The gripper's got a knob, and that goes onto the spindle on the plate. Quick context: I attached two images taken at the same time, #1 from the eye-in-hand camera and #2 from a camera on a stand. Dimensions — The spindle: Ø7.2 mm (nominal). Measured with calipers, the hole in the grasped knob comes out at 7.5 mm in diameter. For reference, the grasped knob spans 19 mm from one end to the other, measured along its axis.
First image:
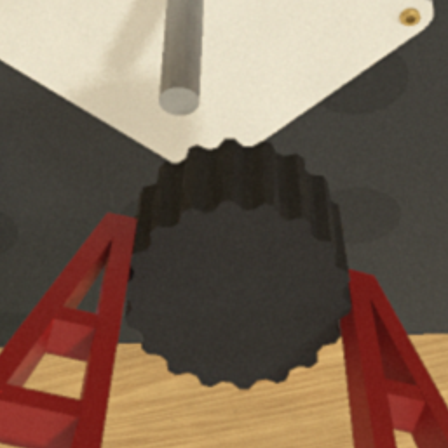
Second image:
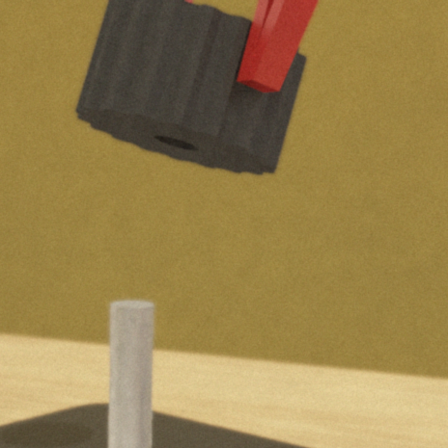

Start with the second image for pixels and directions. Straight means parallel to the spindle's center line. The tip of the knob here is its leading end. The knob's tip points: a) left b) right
a
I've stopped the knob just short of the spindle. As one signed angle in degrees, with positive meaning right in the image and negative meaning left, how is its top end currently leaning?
15°
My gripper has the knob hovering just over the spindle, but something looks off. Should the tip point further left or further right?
Further right.
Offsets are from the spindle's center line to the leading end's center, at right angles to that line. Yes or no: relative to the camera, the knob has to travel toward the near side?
No
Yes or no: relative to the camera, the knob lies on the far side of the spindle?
No
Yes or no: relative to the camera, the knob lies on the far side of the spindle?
No
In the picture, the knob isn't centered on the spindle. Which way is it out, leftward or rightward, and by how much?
Rightward, 7 mm
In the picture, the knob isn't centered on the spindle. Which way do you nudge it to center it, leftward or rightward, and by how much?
Leftward, 7 mm
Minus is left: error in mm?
7 mm
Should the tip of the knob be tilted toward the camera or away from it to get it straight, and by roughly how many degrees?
Away from the camera, 14°
